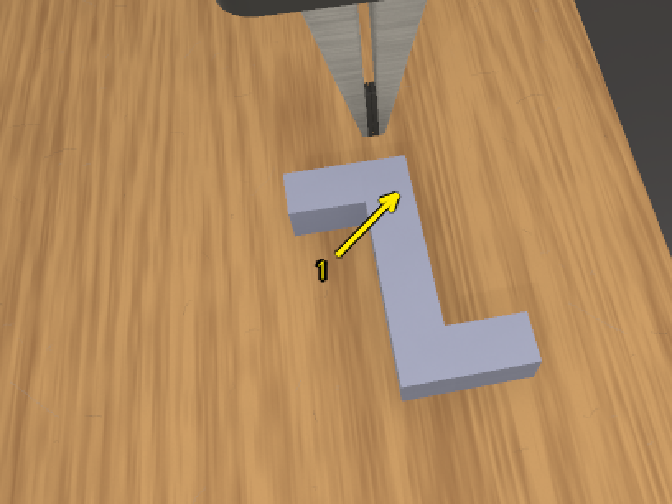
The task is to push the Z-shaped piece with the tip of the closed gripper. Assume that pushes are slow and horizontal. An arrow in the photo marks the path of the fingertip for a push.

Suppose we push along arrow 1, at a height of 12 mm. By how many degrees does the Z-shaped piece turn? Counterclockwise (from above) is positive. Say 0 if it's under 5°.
-16
